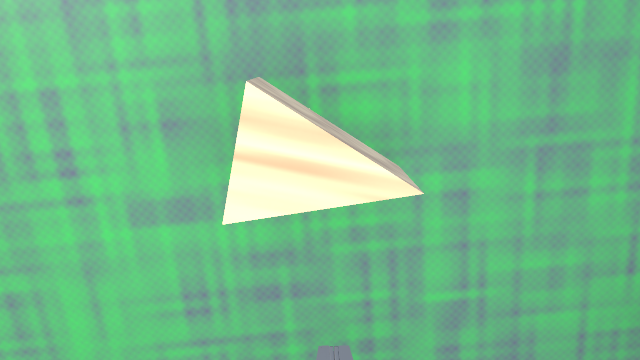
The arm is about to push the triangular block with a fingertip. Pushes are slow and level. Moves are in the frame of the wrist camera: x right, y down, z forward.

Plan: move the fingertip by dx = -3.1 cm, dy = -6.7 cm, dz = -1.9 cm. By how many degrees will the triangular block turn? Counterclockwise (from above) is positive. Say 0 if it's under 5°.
-48

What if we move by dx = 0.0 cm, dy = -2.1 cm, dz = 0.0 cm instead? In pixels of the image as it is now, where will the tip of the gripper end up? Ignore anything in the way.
(332, 289)
